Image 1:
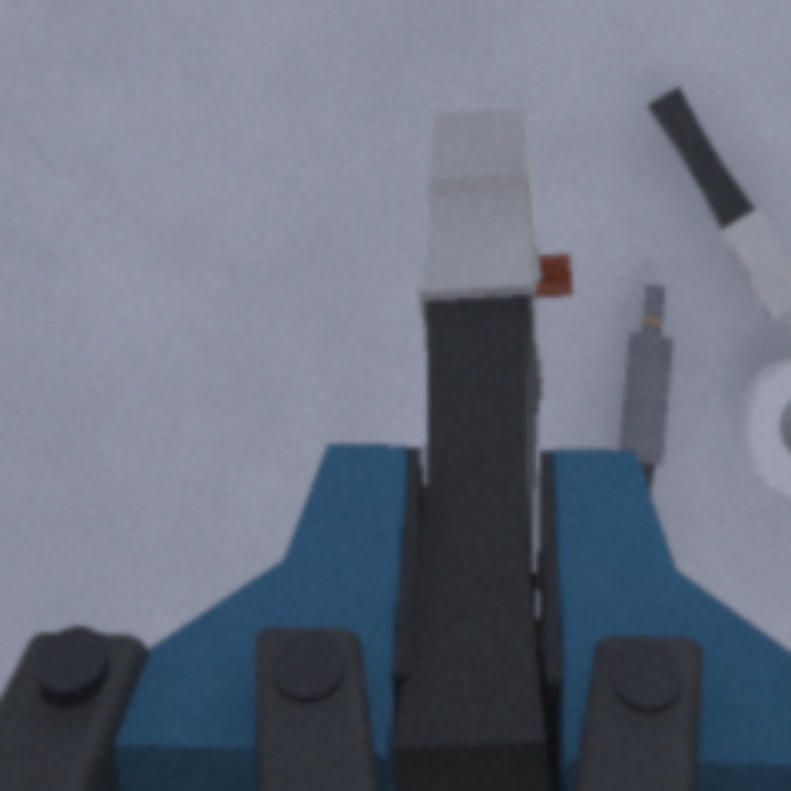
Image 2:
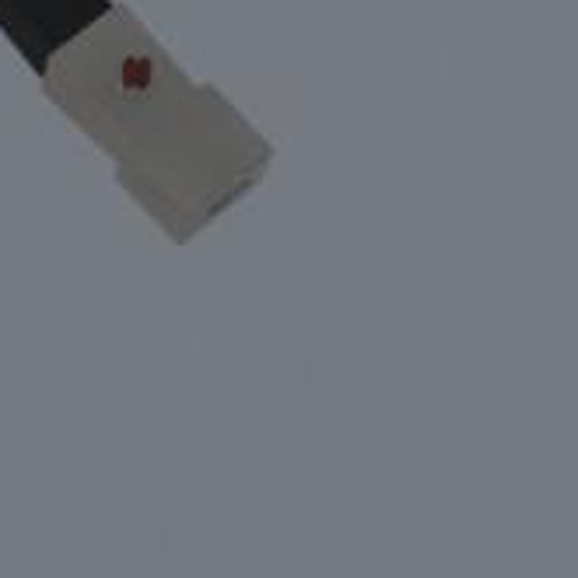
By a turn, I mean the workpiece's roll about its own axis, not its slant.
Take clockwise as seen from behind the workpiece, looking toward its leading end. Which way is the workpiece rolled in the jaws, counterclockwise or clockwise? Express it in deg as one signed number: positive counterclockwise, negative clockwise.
5.4
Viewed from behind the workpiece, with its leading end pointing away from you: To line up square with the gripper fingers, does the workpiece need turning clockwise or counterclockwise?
clockwise
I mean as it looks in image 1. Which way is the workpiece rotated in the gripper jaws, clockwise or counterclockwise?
counterclockwise
